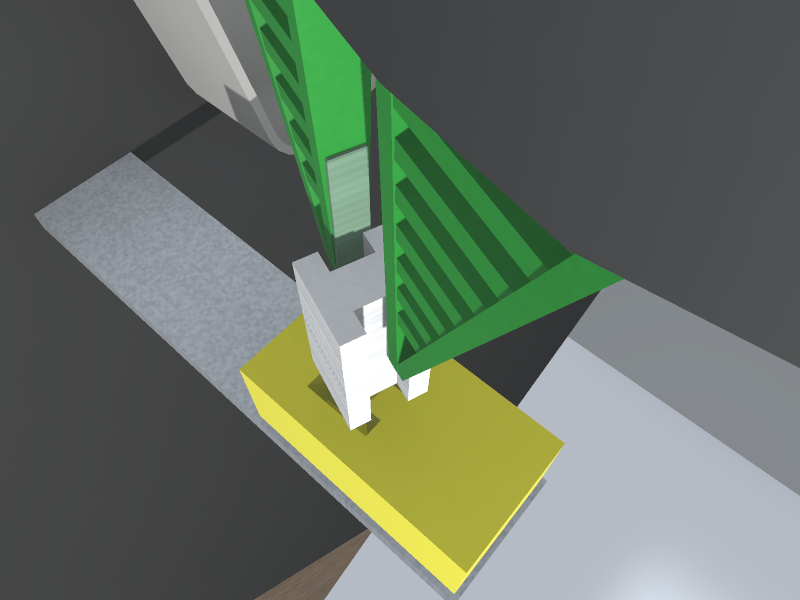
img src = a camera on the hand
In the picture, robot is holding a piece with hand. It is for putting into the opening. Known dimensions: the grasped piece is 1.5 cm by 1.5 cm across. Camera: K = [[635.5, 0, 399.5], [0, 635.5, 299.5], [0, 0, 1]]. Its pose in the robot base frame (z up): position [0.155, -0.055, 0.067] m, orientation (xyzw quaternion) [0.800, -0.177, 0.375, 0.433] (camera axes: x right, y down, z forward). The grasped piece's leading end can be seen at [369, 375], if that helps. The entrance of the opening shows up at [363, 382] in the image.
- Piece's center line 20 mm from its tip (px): [366, 318]
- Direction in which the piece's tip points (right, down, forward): [-0.02, 0.53, 0.85]
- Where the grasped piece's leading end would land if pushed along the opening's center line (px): [370, 397]

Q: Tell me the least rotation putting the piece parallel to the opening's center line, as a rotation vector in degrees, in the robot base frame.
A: [0, 0, 0]

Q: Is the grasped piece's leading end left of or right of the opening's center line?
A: Right

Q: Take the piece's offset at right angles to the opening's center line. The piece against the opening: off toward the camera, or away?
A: toward the camera

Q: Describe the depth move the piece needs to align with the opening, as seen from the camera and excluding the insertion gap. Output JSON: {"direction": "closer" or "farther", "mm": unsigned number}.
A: {"direction": "farther", "mm": 3.2}

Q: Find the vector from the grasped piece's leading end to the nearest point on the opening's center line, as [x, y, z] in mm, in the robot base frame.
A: [1.3, 0.1, -3.2]

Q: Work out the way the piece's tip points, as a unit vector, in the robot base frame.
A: [0.04, -1.00, -0.01]

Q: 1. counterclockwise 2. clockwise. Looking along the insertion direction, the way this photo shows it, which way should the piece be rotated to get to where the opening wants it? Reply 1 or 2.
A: 1

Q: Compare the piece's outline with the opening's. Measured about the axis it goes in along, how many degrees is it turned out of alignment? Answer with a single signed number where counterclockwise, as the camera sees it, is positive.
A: -20 degrees

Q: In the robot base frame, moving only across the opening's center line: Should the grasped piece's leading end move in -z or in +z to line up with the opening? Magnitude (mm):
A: 3.2 mm -z

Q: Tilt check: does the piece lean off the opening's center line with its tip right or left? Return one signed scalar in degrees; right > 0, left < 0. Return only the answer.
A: 0
